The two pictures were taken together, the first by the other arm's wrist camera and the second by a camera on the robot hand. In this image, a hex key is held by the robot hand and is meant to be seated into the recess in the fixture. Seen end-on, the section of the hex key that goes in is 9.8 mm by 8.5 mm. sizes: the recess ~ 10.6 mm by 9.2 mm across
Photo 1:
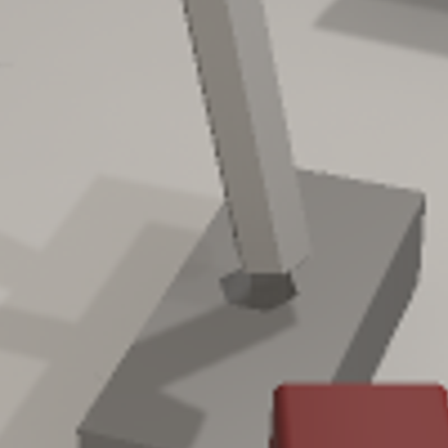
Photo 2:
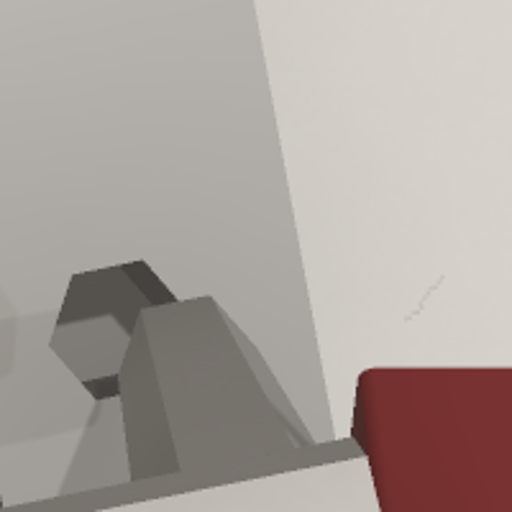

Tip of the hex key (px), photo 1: (275, 258)
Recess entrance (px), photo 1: (258, 287)
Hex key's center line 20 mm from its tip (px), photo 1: (246, 116)
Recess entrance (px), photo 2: (119, 330)
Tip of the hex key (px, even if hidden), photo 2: (186, 360)
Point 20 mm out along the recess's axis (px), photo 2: (188, 351)
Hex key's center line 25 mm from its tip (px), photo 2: (206, 415)
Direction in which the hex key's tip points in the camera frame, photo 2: [0.00, -0.10, 1.00]
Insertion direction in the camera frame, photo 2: [-0.20, -0.05, 0.98]
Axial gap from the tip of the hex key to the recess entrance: 6.7 mm
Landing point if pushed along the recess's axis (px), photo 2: (164, 353)
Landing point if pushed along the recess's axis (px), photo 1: (274, 302)

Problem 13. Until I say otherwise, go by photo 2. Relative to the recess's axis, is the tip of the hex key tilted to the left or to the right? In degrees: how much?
11° right

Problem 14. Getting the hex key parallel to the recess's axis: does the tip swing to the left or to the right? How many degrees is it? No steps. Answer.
11° left

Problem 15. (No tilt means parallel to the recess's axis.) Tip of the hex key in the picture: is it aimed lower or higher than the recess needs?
higher

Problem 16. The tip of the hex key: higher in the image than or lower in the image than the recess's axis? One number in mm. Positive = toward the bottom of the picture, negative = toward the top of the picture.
+1.7

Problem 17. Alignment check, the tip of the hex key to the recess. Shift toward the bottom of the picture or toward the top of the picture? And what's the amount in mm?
1.7 mm up

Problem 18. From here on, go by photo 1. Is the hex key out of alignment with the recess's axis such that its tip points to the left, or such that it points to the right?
Right

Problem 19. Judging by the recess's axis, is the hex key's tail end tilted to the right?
No
